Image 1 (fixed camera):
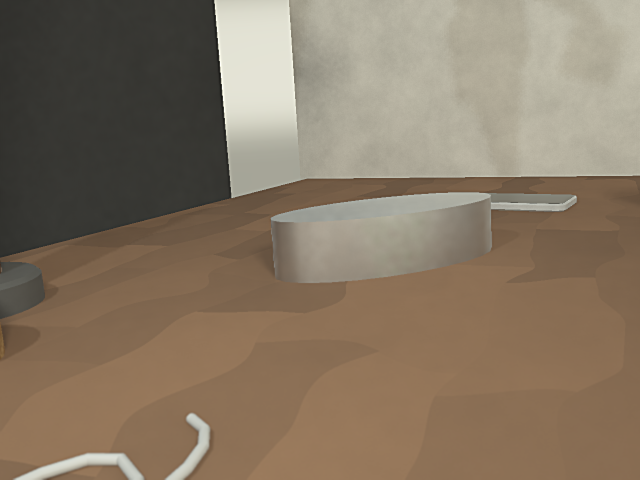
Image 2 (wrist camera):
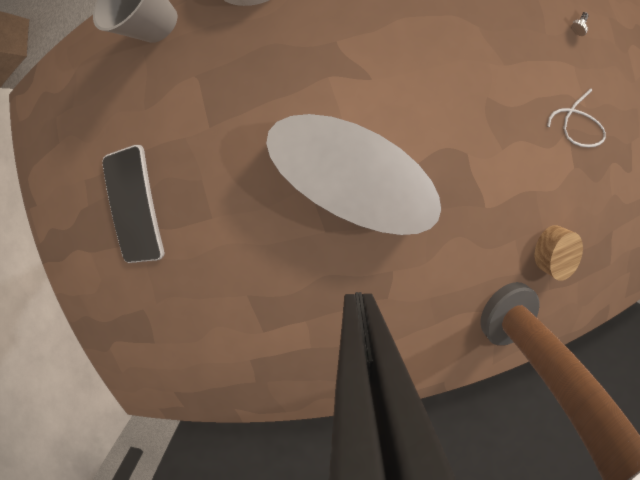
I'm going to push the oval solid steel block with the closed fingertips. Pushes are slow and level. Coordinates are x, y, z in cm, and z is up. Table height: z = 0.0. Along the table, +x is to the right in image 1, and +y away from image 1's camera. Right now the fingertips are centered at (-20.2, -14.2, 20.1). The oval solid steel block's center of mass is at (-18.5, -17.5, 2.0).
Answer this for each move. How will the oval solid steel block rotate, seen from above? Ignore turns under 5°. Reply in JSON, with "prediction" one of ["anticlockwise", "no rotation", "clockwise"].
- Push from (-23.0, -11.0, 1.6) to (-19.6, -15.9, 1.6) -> {"prediction": "no rotation"}
